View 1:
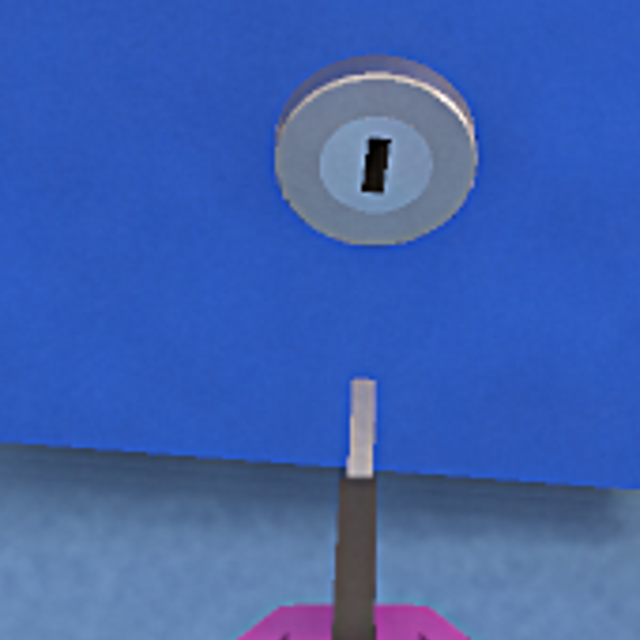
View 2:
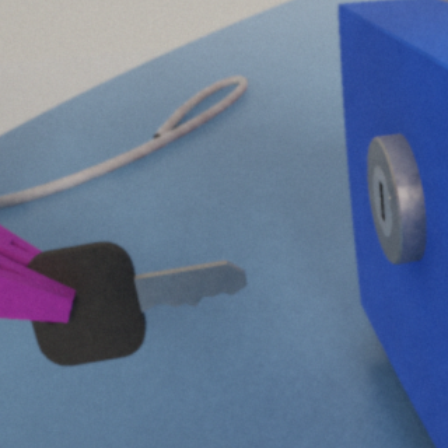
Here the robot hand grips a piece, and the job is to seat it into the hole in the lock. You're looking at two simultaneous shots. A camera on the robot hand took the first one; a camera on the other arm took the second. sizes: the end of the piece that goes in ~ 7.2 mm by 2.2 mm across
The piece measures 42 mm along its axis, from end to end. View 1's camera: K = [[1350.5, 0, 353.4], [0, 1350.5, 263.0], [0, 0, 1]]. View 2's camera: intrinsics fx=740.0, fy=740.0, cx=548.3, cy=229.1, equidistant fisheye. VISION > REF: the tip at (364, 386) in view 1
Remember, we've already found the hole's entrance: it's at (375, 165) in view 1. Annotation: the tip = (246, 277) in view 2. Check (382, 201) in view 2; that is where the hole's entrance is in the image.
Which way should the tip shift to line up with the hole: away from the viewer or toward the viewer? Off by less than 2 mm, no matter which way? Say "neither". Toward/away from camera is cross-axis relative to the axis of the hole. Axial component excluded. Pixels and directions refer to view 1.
Toward
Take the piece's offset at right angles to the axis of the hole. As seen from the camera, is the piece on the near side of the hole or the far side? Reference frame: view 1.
far
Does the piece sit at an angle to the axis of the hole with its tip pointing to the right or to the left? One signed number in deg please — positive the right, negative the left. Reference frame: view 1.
2
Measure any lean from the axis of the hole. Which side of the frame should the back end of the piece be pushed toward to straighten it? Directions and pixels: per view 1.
Right
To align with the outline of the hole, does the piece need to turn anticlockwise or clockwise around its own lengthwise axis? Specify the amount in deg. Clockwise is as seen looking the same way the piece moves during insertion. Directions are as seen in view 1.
6 degrees clockwise
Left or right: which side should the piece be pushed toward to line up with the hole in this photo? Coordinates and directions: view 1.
right
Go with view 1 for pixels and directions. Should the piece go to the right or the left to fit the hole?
It should go to the right.
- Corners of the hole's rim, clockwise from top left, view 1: (368, 136), (391, 138), (383, 193), (361, 191)
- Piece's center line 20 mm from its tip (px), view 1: (359, 528)
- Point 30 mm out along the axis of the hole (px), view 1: (379, 327)
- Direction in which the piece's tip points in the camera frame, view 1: [0.03, -0.59, 0.81]
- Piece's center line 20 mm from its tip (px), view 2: (142, 295)
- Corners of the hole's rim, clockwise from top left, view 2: (379, 179), (382, 184), (385, 223), (381, 217)
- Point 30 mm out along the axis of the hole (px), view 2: (221, 229)
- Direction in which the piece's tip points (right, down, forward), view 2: [0.91, -0.15, 0.39]
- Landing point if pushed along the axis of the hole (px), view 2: (385, 251)
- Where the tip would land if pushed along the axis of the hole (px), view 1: (362, 237)
